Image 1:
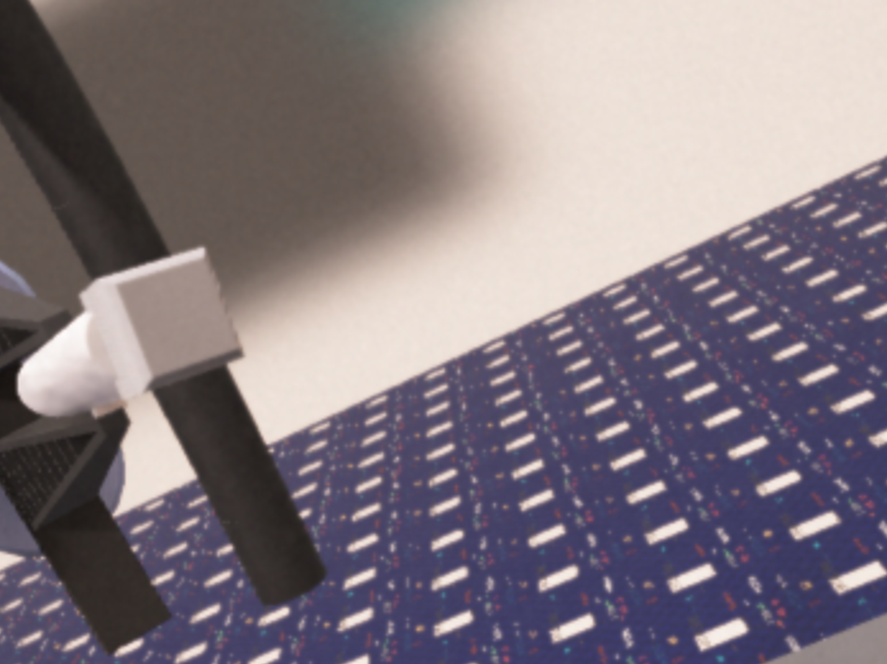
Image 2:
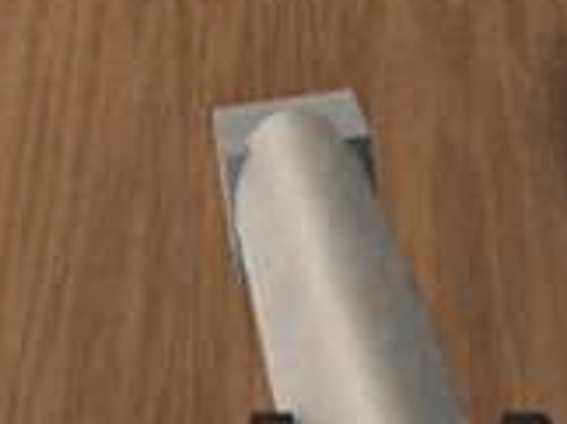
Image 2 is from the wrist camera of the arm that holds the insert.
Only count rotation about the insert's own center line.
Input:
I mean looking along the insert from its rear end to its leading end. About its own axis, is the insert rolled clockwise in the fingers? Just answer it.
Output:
No
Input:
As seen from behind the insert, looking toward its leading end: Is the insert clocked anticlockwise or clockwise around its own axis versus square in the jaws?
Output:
Anticlockwise
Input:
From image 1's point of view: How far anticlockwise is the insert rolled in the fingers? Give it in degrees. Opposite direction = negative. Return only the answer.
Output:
-8
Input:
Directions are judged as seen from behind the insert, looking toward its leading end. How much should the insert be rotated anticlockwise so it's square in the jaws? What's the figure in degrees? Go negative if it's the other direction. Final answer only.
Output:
-8
